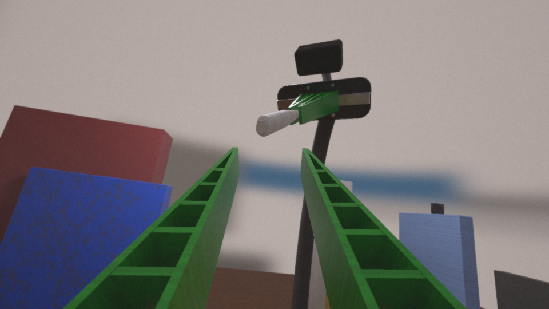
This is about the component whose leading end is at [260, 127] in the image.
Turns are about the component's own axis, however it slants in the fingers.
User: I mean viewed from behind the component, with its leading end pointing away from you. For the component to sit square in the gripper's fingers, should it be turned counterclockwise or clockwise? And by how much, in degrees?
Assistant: Clockwise, 18°
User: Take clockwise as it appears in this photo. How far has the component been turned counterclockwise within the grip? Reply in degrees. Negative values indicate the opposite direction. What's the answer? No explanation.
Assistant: -18
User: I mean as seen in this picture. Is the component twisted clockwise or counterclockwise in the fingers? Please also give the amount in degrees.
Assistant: Clockwise, 18°
